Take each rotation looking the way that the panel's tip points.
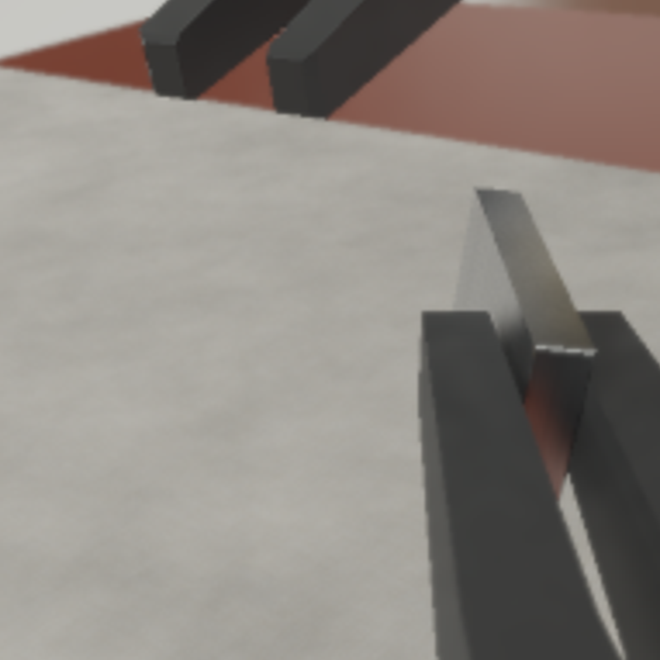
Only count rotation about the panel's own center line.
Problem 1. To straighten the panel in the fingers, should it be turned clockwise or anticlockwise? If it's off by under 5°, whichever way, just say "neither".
Anticlockwise
